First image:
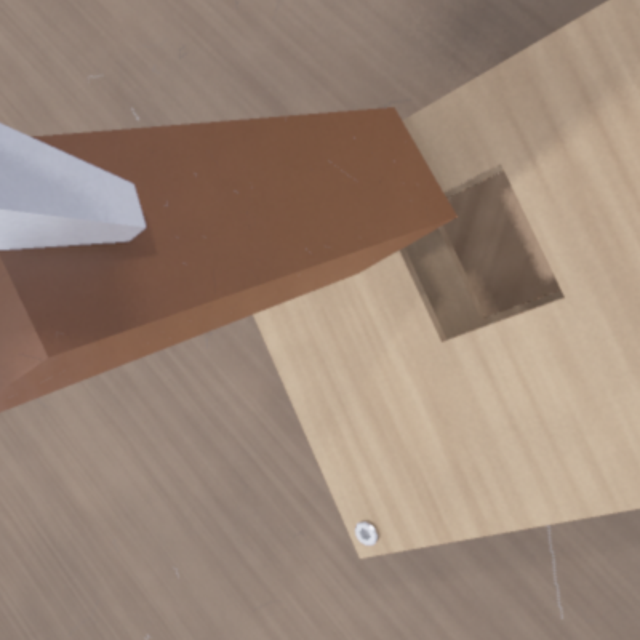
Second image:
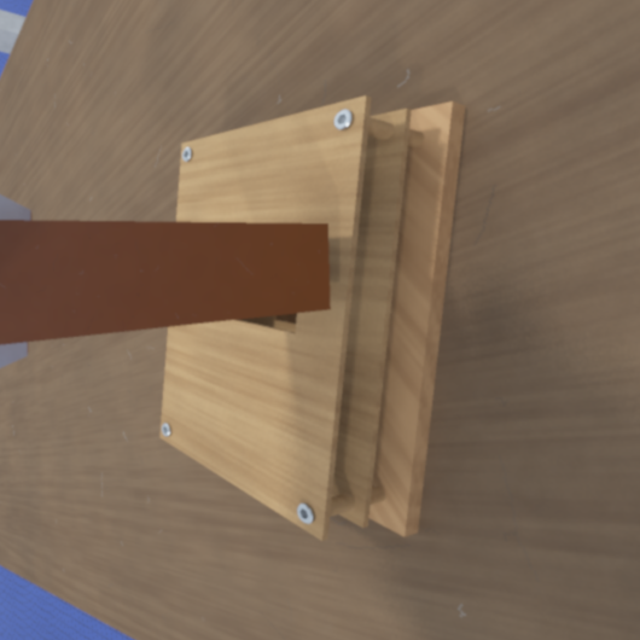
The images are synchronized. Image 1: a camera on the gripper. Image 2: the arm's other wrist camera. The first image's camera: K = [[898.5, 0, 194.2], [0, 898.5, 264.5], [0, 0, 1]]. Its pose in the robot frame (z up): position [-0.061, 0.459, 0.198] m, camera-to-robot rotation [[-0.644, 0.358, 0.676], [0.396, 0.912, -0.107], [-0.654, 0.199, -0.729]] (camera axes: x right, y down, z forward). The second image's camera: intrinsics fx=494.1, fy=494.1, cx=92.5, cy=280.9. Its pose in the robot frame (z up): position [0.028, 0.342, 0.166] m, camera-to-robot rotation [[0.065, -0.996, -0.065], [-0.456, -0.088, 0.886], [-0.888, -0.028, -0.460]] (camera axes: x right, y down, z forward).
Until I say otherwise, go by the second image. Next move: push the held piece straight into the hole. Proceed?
No. Tilt the held piece's tail end 4° up in the image, pivoting on its tip. Turn it 5° clockwise, as seen from its tail end. Shift the held piece 6 mm down in the image and 18 mm farther from the camera. Then slide it straight in.
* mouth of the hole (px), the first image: [469, 257]
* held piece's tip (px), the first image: [376, 192]
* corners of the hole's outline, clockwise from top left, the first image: [385, 221], [500, 163], [565, 297], [441, 342]
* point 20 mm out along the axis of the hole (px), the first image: [419, 279]
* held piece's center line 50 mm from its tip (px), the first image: [221, 230]
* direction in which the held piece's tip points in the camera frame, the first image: [0.61, -0.17, 0.78]
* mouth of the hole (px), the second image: [266, 287]
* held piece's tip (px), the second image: [294, 267]
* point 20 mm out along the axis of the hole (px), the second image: [219, 285]
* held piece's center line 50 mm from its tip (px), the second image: [148, 274]
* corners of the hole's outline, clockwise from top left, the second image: [240, 246], [303, 248], [295, 333], [234, 320]
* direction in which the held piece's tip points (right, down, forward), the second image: [0.89, -0.05, 0.45]
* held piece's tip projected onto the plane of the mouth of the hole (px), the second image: [314, 268]
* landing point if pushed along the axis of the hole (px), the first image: [398, 186]
